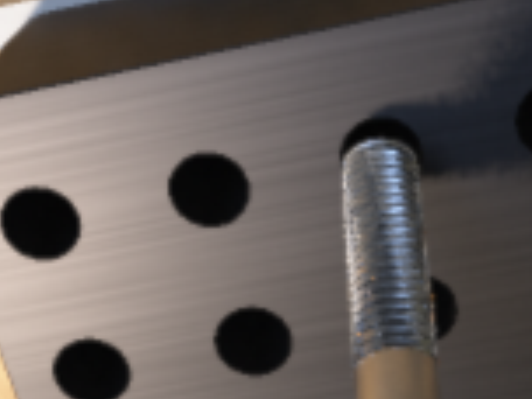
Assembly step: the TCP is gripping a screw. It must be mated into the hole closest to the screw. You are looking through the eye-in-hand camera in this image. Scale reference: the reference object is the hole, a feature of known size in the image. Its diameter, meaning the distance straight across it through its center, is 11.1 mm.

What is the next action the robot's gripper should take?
Tilt the screw's rear end 5° to the left and 24° nearer to the camera, pivoting on its tip. Then guide it straight in.
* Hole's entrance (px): (381, 155)
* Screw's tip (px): (379, 163)
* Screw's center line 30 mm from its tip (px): (394, 352)
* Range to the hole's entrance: 17.8 cm
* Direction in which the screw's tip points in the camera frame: [-0.07, -0.72, 0.69]
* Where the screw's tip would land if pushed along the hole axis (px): (380, 154)
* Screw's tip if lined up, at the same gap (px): (381, 164)
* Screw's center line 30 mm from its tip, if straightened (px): (375, 265)
